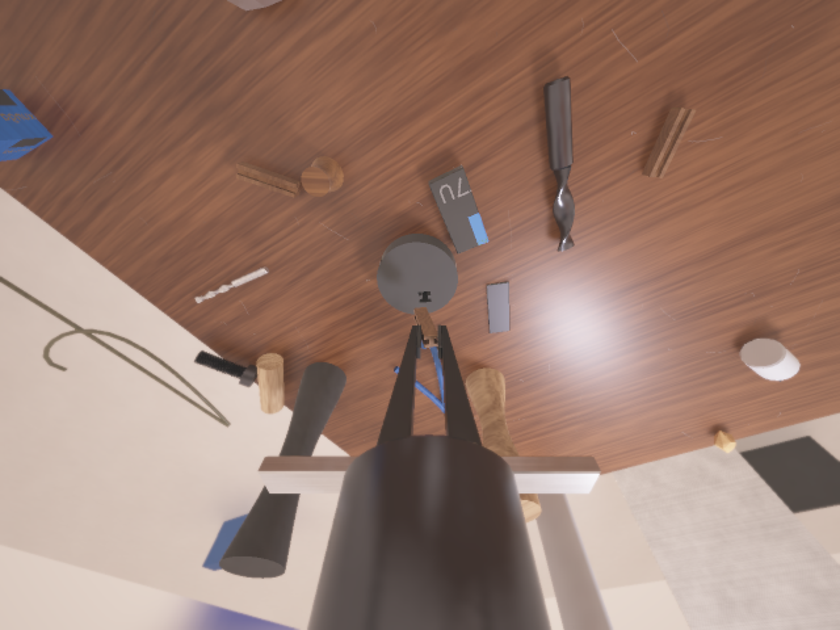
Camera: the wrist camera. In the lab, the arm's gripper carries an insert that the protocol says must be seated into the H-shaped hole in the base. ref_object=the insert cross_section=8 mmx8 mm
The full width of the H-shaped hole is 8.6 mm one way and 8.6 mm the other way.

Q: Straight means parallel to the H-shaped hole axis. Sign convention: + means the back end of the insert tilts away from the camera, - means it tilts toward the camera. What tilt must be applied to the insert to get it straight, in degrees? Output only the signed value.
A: +4

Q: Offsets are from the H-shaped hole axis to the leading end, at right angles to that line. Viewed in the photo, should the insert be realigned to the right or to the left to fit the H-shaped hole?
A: Right

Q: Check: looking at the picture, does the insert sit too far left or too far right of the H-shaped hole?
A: Too far left

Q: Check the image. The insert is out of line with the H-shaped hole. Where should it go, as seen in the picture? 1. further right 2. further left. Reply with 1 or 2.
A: 1

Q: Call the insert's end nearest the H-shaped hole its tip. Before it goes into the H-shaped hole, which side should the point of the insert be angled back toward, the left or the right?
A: It should be angled back toward the right.

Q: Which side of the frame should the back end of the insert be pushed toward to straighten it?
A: Left
